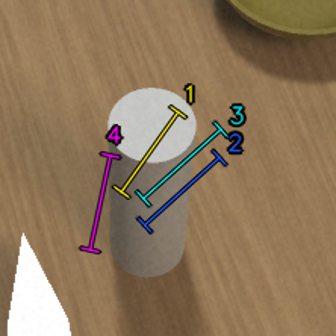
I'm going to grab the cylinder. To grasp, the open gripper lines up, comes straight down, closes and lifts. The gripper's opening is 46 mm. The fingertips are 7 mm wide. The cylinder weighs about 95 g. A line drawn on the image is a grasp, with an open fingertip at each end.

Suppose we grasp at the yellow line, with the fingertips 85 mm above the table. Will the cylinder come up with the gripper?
Yes.
